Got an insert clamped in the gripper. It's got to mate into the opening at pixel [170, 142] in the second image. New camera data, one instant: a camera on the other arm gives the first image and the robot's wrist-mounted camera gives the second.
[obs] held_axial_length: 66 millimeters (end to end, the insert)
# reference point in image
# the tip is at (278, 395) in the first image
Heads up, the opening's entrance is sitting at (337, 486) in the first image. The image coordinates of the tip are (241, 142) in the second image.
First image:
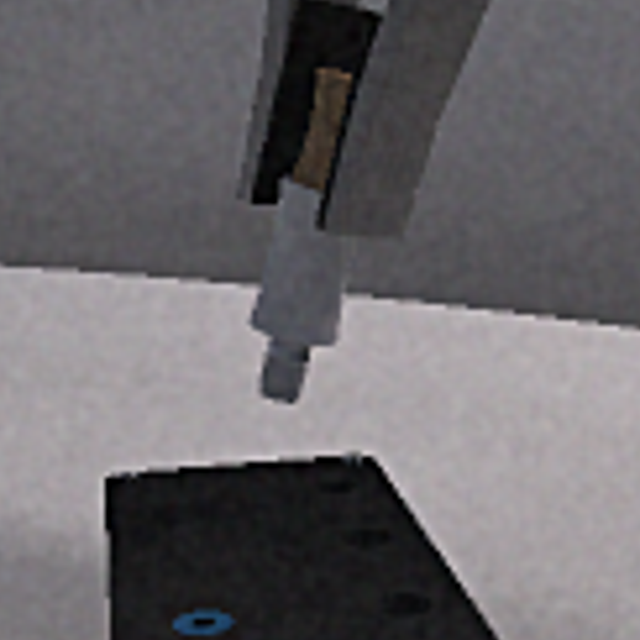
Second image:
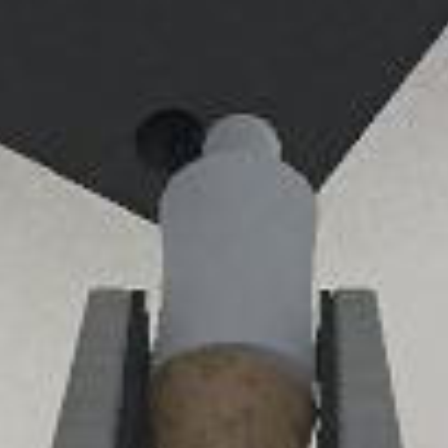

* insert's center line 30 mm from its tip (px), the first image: (311, 253)
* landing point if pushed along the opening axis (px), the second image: (212, 67)
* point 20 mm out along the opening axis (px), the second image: (194, 218)
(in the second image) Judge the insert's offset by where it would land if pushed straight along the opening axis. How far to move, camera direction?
8.4 mm away from the camera.
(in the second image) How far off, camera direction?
8.4 mm too close to the camera.
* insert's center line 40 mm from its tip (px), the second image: (234, 380)
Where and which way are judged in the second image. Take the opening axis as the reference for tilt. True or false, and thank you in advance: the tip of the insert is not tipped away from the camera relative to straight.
True
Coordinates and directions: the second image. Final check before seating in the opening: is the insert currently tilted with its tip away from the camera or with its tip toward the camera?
It is tilted with its tip 5.0° toward the camera.
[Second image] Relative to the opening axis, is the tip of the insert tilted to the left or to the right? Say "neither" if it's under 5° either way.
right
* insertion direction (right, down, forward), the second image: [-0.22, -0.53, 0.82]
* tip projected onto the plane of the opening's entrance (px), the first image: (282, 492)
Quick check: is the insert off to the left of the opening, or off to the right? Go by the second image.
It's off to the right.
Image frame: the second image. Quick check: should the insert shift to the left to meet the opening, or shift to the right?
It should shift to the left.
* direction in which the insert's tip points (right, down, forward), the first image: [-0.25, 0.88, 0.39]
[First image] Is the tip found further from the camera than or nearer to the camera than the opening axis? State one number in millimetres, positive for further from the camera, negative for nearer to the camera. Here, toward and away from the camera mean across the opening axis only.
-3.0
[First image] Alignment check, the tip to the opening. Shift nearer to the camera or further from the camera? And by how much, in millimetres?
further, 3.0 mm
